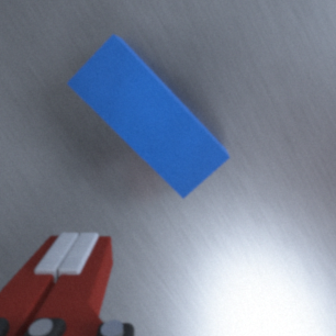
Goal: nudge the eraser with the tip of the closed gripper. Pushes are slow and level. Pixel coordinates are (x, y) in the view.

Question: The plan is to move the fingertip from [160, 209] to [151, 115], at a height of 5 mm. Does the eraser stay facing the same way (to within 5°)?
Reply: No.
